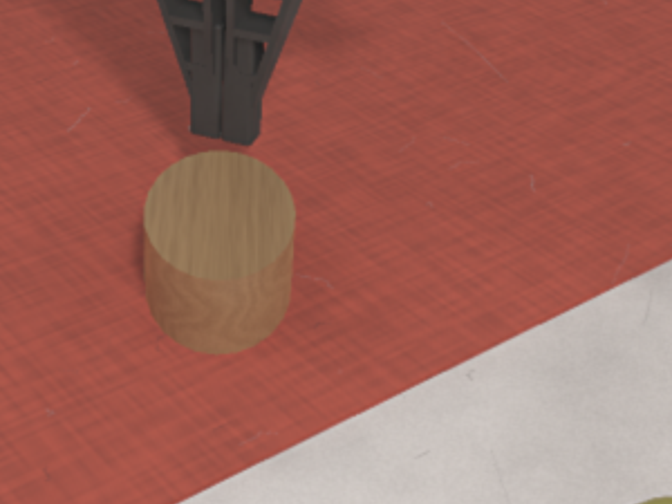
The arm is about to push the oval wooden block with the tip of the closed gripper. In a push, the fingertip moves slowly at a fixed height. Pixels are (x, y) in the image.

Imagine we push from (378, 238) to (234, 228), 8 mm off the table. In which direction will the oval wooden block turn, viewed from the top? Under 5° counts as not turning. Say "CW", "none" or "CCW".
CCW
